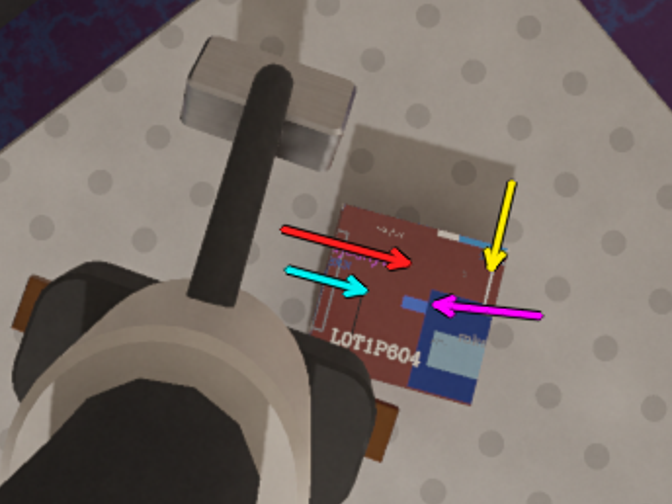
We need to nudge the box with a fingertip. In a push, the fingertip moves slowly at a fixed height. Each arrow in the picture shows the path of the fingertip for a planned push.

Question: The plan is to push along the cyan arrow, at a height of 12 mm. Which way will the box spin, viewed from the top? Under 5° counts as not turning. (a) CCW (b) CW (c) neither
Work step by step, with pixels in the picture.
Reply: The push goes from (288, 269) to (363, 290).
In the picture, it goes mostly right.
The center of mass is at (404, 301).
The push's line passes through the center of mass.
Pushing right, through the center of mass, slides it with almost no turn.
Answer: c
